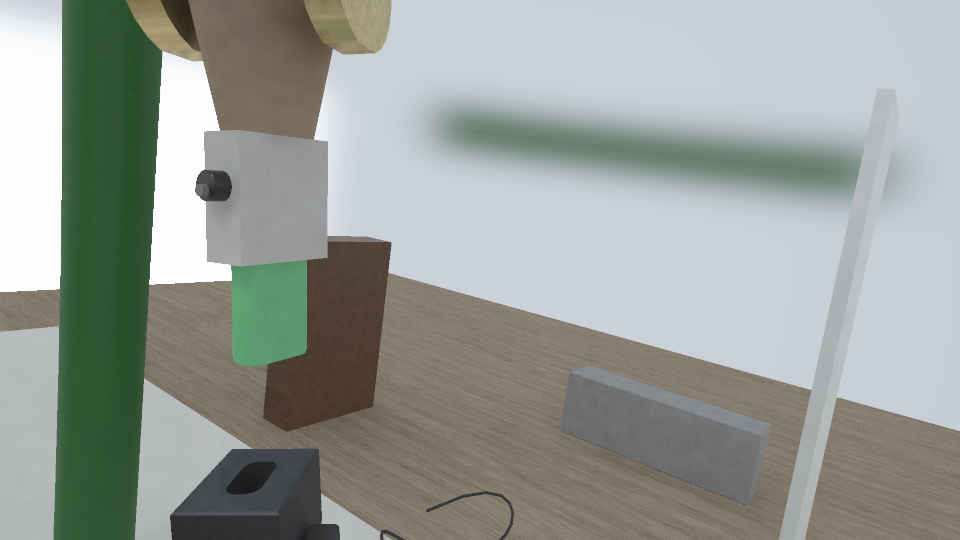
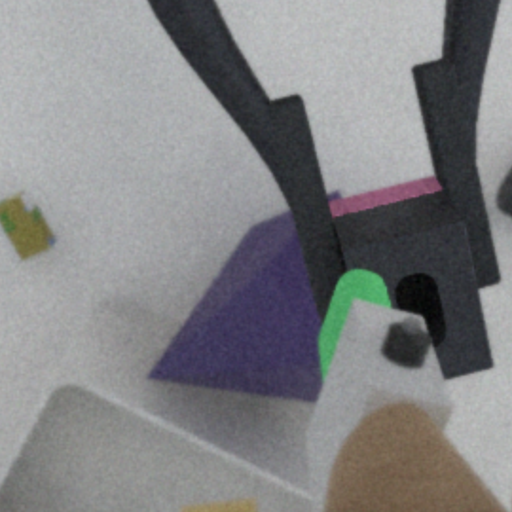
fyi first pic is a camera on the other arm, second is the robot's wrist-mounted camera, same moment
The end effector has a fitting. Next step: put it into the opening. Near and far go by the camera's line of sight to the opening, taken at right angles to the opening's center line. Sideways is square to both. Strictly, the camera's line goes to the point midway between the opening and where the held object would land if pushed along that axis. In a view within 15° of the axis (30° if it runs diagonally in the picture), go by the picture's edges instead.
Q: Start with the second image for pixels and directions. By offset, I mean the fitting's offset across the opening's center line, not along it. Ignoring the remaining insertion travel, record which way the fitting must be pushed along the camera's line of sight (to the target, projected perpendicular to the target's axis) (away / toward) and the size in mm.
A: Away, 15.5 mm
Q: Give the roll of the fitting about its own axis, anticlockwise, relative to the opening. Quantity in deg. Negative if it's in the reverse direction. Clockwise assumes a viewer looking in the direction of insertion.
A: -30.6
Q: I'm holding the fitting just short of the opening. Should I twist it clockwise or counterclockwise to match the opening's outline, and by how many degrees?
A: Counterclockwise, 30.6 degrees.
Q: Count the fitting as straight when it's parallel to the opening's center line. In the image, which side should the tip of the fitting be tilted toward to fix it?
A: Left
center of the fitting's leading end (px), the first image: (271, 356)
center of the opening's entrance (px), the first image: (252, 476)
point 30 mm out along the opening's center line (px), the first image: (242, 313)
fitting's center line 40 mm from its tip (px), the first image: (268, 79)
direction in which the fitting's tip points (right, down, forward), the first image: [-0.03, 0.99, 0.12]
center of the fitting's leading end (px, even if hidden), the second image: (351, 313)
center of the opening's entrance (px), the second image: (421, 312)
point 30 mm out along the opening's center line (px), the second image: (467, 415)
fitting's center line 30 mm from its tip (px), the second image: (380, 462)
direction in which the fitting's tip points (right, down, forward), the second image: [-0.09, -0.30, 0.95]
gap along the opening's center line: 26.7 mm
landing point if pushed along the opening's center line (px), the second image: (329, 236)
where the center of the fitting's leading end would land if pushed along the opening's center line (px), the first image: (280, 523)
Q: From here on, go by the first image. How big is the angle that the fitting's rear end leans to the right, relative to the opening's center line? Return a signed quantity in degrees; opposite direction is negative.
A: 2.5
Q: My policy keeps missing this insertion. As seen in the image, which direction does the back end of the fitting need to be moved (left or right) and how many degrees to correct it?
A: Left, 2.5 degrees
